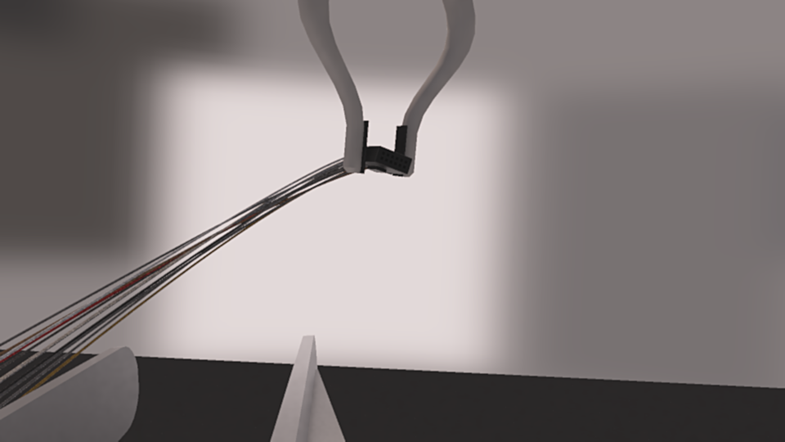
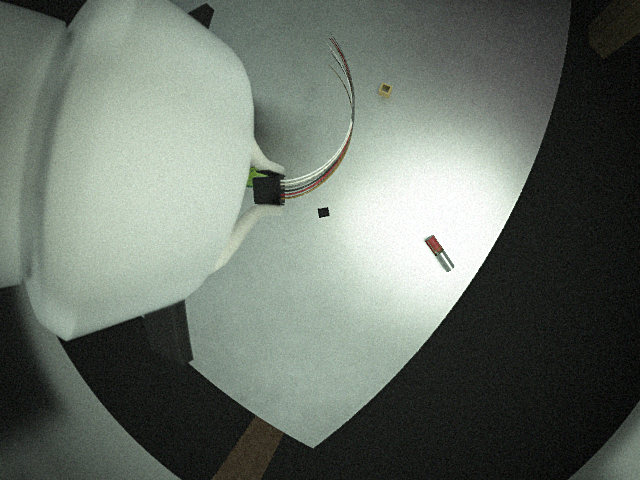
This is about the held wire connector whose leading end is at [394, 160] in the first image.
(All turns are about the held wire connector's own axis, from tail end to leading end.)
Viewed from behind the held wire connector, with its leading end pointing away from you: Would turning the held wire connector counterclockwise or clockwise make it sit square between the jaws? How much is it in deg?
14° clockwise

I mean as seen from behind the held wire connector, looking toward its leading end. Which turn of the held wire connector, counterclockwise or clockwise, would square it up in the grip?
clockwise

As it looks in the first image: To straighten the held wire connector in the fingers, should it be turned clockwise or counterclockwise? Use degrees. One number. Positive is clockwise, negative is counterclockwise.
-14

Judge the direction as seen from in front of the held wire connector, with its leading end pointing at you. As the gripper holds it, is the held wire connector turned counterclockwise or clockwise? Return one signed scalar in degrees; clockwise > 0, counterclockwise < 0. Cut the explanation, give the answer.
14

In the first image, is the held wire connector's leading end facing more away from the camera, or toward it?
toward
